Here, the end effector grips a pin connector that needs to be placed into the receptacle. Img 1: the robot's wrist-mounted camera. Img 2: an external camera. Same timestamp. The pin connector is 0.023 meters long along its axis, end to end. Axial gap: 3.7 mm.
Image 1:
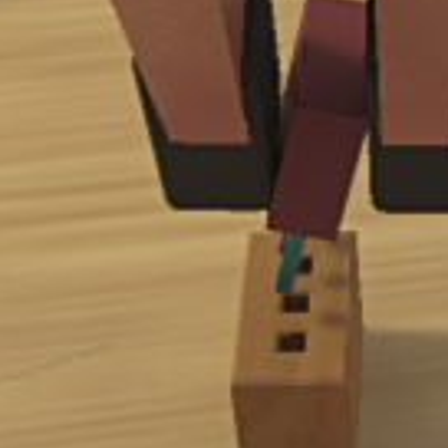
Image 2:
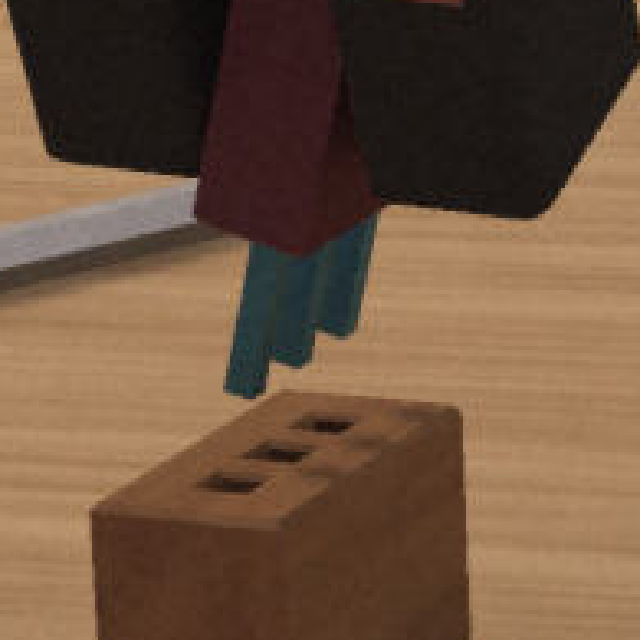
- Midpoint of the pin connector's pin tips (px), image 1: (287, 248)
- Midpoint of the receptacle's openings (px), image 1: (295, 301)
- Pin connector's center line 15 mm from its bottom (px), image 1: (319, 123)
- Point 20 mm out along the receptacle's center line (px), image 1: (277, 125)
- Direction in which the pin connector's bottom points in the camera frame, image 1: [-0.24, 0.76, 0.61]
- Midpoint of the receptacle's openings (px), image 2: (280, 451)
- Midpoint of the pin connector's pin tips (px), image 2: (290, 360)
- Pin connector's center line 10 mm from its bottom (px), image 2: (327, 174)
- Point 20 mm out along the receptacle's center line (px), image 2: (258, 49)
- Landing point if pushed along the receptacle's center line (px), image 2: (294, 433)
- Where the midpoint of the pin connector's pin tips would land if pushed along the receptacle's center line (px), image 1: (290, 279)
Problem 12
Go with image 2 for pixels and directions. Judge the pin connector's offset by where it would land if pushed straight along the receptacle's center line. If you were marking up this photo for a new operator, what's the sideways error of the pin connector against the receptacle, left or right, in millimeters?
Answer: Right, 0.8 mm
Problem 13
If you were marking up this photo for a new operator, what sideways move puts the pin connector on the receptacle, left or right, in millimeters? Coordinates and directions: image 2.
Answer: Left, 0.8 mm
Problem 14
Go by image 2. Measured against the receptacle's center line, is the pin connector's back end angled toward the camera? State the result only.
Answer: Yes
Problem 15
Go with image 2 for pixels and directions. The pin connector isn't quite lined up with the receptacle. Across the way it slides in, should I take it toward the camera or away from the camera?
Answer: toward
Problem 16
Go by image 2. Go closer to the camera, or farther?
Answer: Closer.
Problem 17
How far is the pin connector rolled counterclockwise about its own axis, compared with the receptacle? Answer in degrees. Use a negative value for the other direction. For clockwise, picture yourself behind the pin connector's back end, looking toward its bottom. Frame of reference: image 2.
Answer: 0.0
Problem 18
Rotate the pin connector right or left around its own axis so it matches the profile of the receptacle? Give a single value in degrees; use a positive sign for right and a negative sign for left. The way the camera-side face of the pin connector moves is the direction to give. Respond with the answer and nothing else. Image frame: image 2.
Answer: 0.0
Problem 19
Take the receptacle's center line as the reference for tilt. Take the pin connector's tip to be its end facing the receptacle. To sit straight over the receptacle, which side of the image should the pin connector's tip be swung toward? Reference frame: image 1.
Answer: Right
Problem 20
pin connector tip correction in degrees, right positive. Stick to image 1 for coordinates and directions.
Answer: 14.9
